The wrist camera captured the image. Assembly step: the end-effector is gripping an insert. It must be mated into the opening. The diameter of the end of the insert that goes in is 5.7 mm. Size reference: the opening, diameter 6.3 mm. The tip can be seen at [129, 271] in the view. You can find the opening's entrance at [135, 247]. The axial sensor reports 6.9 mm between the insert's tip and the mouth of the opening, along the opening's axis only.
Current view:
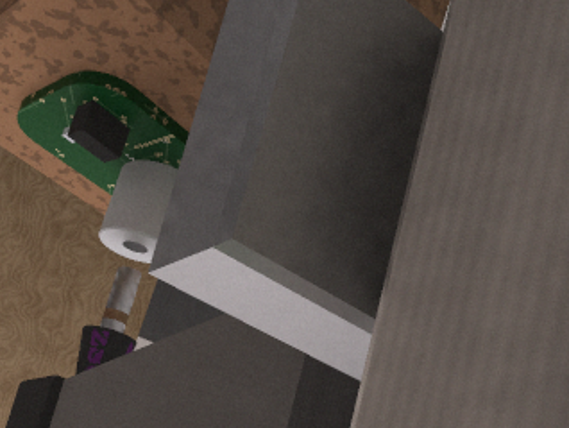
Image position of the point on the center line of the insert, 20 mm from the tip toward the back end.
[104, 352]

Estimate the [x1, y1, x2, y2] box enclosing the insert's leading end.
[118, 266, 141, 276]

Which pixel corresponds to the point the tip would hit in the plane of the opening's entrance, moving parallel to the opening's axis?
[139, 244]

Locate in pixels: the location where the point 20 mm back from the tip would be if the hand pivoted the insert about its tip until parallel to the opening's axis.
[101, 351]

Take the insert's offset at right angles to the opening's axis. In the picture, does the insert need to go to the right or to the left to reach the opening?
It needs to go to the left.

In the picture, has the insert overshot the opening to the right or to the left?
It has overshot to the right.

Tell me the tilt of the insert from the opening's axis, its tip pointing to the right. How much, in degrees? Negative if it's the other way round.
-2

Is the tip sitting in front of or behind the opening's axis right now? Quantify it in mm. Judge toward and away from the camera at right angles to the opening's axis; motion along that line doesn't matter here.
In front, 3 mm

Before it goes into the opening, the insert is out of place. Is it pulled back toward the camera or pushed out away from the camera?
Pulled back

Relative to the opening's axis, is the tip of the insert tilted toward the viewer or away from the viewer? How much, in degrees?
Away, 1°

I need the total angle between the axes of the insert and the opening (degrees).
2°
